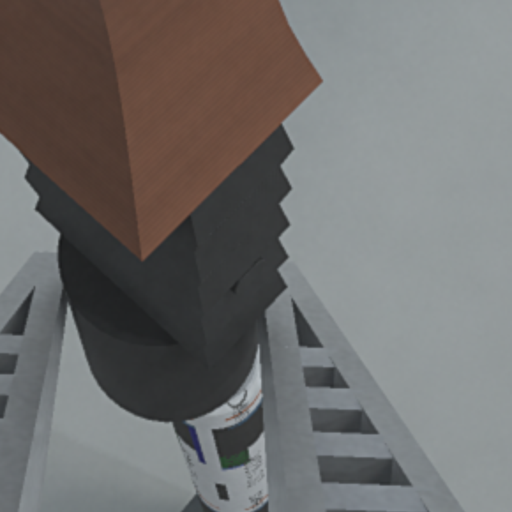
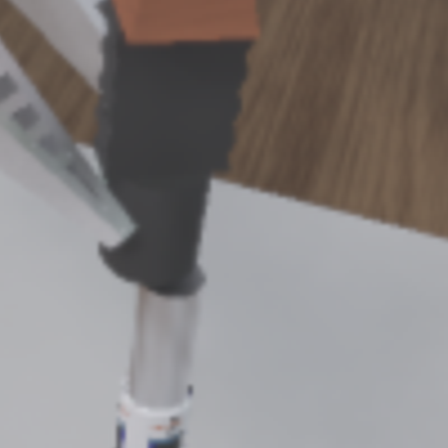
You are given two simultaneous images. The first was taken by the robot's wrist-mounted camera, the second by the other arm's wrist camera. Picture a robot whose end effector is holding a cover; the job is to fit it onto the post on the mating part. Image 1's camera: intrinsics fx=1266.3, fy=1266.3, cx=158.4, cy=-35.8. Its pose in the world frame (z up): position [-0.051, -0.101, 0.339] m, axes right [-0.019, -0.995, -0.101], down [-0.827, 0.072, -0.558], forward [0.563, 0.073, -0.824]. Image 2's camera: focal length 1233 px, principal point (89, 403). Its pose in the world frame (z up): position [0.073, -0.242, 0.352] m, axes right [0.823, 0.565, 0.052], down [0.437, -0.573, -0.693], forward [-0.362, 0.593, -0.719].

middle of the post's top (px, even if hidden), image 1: (190, 274)
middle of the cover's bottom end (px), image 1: (171, 334)
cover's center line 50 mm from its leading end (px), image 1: (131, 76)
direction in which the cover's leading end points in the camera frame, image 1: [0.06, 0.59, 0.80]
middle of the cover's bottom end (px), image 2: (148, 253)
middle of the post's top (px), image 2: (172, 276)
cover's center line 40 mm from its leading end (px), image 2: (173, 59)
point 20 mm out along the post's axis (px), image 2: (184, 182)
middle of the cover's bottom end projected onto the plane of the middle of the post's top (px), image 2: (148, 255)
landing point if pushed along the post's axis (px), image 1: (171, 336)
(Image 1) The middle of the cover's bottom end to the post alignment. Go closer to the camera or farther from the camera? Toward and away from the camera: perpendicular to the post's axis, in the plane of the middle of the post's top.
farther
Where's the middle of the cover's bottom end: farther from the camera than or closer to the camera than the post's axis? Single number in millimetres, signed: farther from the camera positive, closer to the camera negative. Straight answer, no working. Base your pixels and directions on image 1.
-5.8
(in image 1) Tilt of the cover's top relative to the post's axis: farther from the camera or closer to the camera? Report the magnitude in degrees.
farther, 1.7°
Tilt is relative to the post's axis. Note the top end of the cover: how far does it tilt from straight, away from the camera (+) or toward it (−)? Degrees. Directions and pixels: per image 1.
1.7°
